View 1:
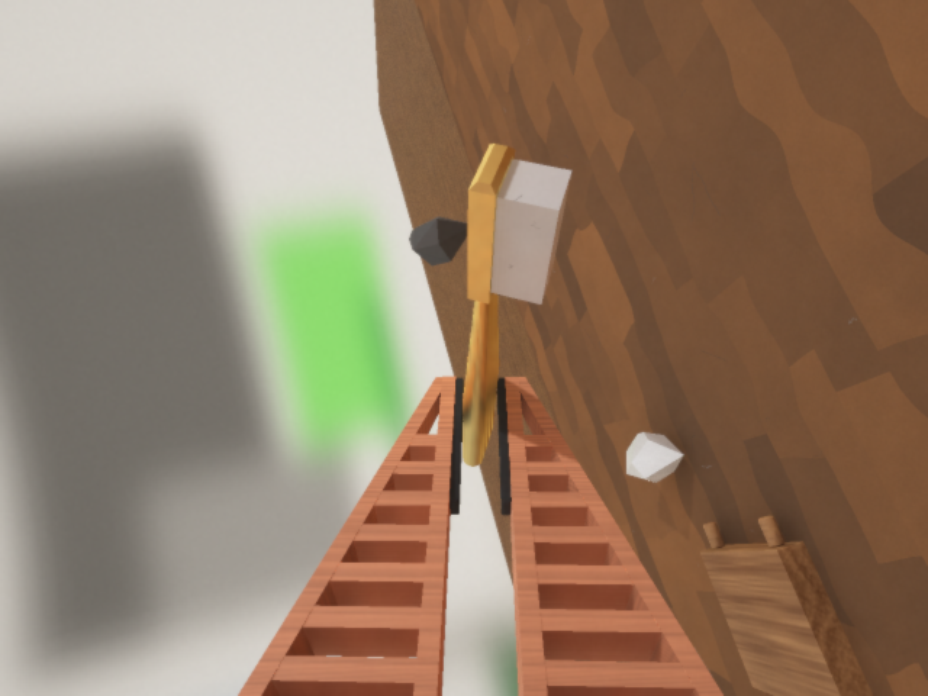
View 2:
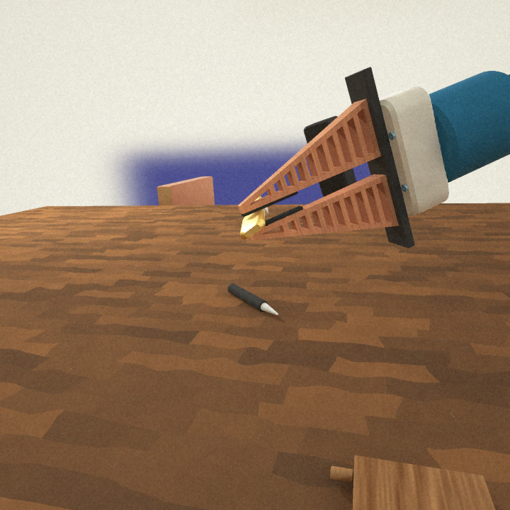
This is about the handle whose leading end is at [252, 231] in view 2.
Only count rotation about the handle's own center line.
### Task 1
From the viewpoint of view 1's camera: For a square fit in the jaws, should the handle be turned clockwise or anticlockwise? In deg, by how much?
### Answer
17° anticlockwise
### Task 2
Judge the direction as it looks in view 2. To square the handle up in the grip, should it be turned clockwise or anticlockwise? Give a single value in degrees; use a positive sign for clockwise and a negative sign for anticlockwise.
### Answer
17
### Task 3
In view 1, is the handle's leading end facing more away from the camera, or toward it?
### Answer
Away
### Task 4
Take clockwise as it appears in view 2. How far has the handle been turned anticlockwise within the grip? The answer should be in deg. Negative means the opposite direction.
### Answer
17
